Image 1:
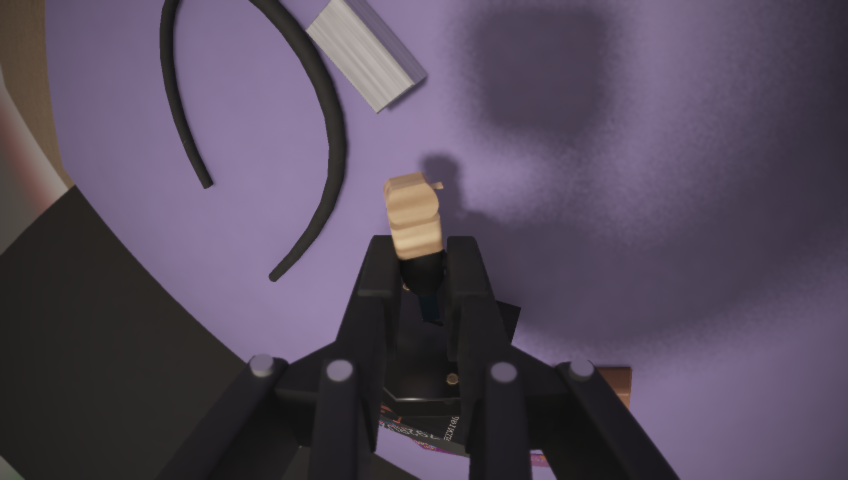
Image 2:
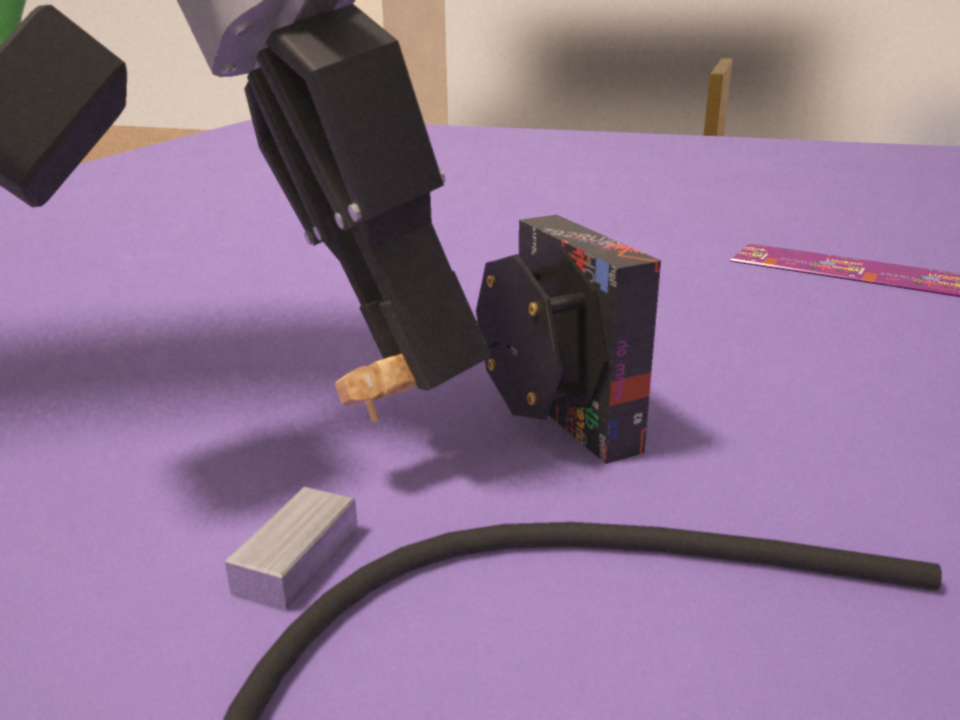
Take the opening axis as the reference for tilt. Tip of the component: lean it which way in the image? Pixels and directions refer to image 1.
Left
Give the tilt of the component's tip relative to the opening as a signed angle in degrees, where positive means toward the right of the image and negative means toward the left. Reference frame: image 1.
+8°
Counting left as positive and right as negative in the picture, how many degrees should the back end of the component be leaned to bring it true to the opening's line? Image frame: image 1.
-8°
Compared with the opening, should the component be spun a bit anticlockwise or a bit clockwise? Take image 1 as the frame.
clockwise
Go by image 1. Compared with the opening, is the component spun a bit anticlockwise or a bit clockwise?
anticlockwise
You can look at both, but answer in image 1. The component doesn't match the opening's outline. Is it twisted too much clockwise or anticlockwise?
anticlockwise
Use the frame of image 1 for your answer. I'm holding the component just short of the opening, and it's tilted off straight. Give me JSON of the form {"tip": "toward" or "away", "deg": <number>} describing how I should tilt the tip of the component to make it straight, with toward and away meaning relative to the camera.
{"tip": "away", "deg": 3}
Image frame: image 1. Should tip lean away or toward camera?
away
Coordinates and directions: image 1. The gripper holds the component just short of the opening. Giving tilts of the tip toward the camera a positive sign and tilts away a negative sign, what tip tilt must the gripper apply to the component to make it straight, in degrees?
-3°
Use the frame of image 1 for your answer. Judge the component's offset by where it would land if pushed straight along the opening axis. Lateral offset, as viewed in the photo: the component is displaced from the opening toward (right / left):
Left
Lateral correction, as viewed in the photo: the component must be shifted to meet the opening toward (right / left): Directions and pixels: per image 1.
Right
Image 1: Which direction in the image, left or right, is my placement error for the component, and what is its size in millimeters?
Left, 1 mm
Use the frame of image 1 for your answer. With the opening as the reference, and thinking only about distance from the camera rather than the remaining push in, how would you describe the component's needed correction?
Further from the camera
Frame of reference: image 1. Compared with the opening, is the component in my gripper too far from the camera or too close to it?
It's too close to the camera.
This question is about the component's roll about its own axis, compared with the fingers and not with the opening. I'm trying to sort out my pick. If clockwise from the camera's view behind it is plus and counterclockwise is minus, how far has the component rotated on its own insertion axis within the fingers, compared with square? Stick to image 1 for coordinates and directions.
-13°
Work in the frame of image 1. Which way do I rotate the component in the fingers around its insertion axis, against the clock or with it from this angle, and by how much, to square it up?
With the clock, 13°
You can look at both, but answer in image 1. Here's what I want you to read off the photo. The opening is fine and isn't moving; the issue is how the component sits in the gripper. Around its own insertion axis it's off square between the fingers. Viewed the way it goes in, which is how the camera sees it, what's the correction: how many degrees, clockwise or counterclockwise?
13 degrees clockwise
